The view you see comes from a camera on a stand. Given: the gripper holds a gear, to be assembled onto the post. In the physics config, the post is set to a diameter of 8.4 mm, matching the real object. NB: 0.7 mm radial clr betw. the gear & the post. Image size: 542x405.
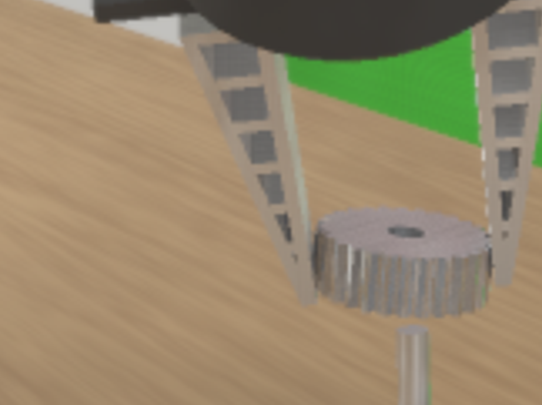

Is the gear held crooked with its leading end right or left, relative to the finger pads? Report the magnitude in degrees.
left, 11°
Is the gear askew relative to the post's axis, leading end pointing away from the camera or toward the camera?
away
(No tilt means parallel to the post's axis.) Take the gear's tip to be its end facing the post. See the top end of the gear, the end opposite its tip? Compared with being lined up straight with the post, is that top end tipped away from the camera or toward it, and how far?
Toward the camera, 3 degrees.
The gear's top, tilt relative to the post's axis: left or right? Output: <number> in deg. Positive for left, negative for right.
-8
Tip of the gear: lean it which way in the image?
Right
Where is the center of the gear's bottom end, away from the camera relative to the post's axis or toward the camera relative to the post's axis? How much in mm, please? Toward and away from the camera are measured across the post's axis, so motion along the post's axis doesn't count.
Unclear from this view: probably between 7 mm toward and 7 mm away. A closer look or another angle would help.
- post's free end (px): x=412, y=329
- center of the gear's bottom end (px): x=399, y=290
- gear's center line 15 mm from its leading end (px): x=405, y=233
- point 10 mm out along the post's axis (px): x=411, y=291
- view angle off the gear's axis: 72°
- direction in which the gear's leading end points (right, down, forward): [-0.08, 0.94, 0.34]
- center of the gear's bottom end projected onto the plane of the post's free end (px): x=401, y=332
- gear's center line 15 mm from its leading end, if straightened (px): x=397, y=232
